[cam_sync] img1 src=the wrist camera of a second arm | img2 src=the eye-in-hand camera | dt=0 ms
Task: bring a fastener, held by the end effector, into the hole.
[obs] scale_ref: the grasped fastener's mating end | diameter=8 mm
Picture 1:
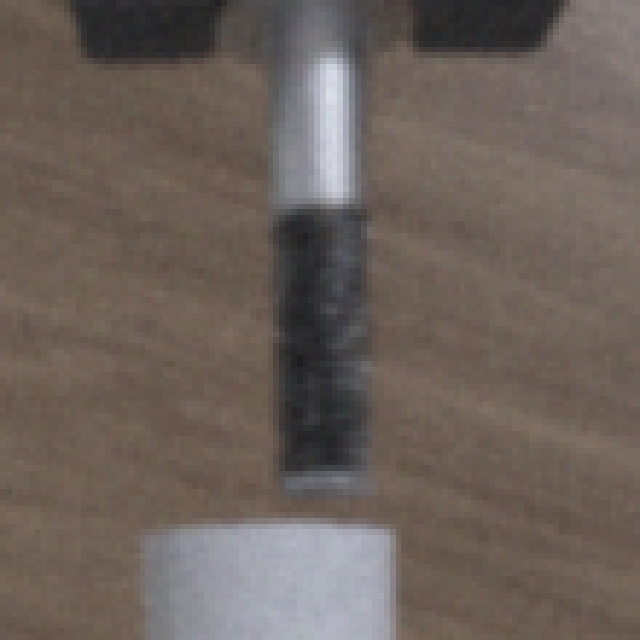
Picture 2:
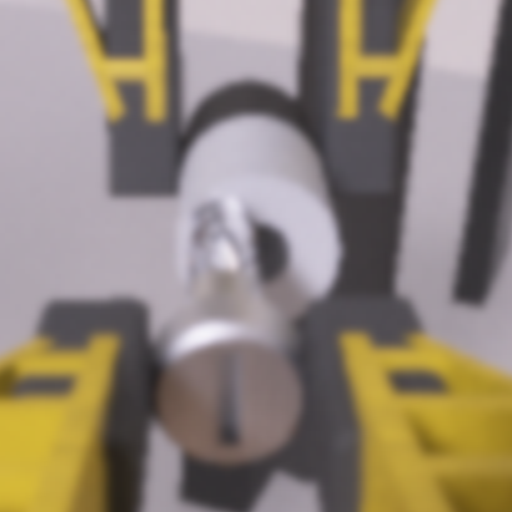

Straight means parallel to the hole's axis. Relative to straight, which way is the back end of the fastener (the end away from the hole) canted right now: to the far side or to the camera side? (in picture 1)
Far side
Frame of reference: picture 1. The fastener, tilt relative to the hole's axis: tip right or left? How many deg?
1° right
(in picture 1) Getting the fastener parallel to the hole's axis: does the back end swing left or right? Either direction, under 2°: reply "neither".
neither
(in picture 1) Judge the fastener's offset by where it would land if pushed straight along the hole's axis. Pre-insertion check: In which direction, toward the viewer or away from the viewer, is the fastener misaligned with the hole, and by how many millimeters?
Toward the viewer, 5.2 mm
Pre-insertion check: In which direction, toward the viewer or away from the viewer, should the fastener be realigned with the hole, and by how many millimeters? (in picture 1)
Away from the viewer, 5.2 mm
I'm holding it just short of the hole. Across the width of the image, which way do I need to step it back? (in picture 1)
To the left.
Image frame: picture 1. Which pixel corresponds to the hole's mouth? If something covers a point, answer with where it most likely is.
(267, 538)
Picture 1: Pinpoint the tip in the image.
(325, 490)
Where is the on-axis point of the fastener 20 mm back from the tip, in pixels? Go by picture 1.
(320, 224)
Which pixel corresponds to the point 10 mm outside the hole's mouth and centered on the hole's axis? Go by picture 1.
(265, 411)
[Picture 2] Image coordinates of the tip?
(221, 223)
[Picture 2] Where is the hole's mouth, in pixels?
(257, 254)
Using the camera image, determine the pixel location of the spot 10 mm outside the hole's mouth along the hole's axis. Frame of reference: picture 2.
(260, 286)
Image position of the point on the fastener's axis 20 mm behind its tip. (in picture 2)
(224, 296)
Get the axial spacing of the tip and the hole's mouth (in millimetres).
3.0
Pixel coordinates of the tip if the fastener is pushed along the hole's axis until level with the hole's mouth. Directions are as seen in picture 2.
(221, 214)
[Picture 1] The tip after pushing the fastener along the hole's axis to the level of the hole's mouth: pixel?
(326, 530)
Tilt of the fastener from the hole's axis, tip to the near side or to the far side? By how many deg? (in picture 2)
2° to the near side
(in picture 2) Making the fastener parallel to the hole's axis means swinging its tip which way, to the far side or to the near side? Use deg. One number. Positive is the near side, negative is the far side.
-2
